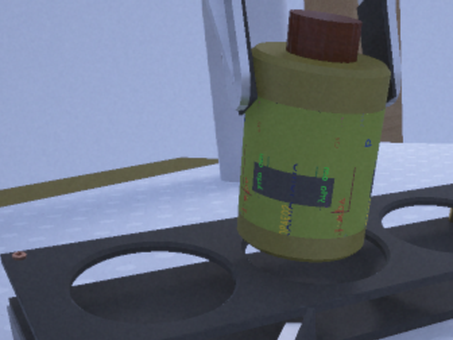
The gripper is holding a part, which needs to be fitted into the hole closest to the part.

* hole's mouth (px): (316, 247)
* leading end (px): (300, 237)
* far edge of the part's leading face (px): (302, 217)
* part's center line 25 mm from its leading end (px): (307, 172)
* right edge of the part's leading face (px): (357, 244)
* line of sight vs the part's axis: 68°
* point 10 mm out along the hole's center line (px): (318, 224)
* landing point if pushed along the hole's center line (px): (299, 260)
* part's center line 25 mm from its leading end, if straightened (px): (303, 173)
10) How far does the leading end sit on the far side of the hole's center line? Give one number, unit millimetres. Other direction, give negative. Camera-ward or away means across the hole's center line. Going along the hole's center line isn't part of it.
-12.2
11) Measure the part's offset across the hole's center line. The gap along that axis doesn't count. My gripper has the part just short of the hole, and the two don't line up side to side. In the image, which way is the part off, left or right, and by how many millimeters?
Left, 6.4 mm
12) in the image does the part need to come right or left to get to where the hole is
right
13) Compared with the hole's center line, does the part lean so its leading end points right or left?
left
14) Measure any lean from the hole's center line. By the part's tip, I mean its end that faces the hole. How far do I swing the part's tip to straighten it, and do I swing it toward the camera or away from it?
3°, away from the camera
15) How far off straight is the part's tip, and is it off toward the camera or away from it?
3°, toward the camera
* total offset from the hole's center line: 13.8 mm
